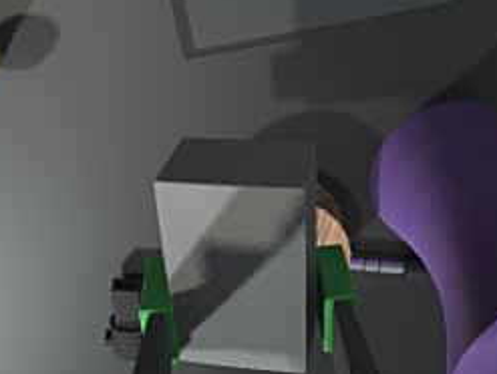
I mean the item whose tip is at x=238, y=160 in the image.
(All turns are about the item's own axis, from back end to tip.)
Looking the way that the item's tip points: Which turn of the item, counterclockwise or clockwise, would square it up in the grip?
Clockwise
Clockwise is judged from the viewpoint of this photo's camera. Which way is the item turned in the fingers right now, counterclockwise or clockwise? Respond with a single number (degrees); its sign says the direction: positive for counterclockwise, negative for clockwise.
-14
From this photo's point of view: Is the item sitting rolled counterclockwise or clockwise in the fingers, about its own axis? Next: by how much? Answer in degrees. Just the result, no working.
14° clockwise
